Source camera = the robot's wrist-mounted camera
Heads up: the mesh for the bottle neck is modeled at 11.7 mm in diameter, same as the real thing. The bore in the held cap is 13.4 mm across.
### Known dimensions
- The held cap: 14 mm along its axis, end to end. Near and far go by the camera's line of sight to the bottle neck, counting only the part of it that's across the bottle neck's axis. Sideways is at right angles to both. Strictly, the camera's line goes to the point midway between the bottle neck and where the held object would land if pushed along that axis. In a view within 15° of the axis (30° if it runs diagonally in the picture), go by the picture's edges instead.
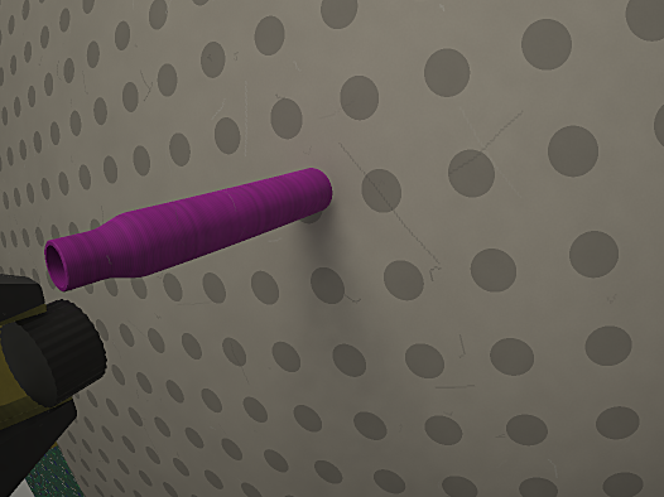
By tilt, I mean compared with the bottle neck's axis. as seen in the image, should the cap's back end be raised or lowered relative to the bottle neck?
it should be raised.
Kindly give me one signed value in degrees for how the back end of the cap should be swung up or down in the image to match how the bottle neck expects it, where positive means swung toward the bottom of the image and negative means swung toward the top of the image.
-4°
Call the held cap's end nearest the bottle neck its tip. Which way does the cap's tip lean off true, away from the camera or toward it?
Away
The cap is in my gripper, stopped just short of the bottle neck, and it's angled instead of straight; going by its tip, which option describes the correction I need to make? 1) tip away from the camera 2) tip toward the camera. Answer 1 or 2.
2
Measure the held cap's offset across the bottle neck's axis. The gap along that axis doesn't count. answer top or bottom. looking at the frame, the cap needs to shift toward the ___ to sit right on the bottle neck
top
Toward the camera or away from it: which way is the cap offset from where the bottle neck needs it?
Toward
